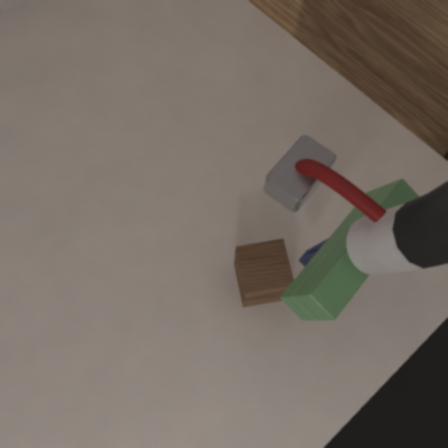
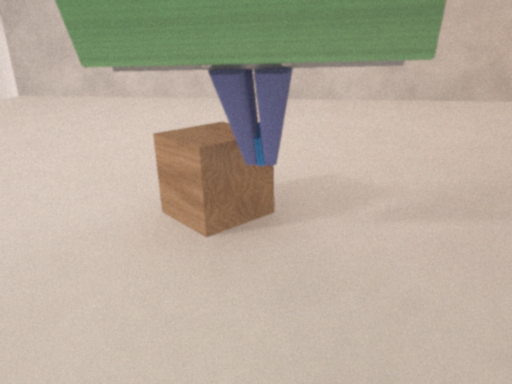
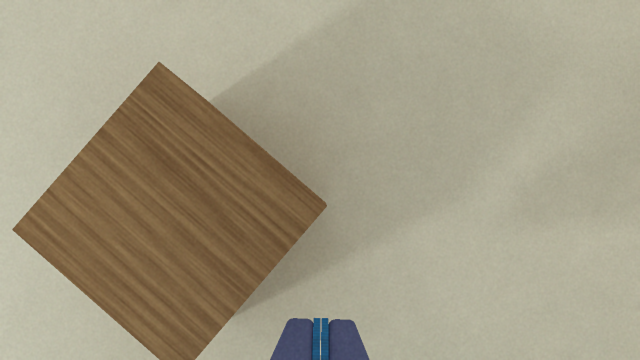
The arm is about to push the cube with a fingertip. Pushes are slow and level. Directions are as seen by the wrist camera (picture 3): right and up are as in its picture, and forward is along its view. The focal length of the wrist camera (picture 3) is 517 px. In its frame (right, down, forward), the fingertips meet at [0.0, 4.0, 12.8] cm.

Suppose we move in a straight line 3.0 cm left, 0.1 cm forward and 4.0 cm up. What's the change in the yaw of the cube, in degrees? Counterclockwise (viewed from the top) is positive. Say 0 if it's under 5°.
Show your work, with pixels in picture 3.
The push goes from [320, 343] to [202, 180].
In picture 3, it goes mostly up.
The center of mass is at [196, 213]. Projected to the push's height, it's at [177, 216].
The push's line passes right of the center of mass.
Pushing up, right of the center of mass, turns it counterclockwise.
Answer: 29

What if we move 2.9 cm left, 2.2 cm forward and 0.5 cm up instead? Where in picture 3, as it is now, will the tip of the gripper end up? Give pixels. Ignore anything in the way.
[221, 302]

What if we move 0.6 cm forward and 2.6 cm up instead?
[320, 237]
